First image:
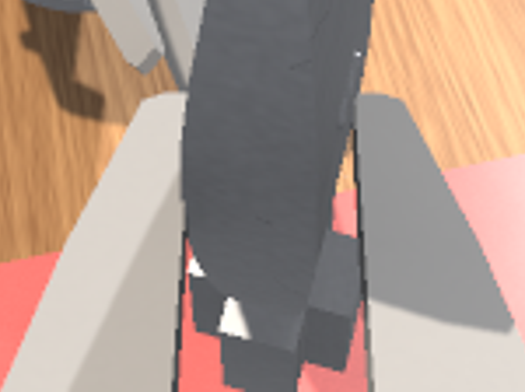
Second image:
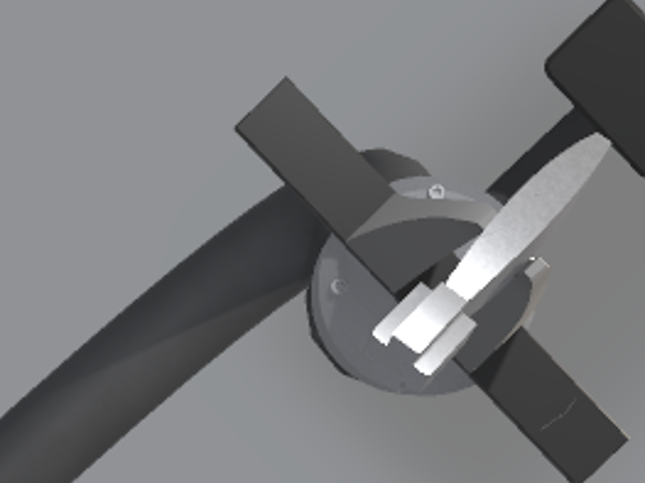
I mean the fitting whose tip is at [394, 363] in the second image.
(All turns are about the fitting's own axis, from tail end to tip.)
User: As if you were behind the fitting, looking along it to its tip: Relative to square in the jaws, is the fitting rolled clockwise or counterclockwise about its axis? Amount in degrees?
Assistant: 15° clockwise

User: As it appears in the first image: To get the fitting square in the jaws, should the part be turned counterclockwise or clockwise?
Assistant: Counterclockwise

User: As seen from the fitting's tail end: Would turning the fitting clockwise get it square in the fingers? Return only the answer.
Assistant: No

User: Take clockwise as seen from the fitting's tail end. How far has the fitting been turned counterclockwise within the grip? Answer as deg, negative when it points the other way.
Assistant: -15
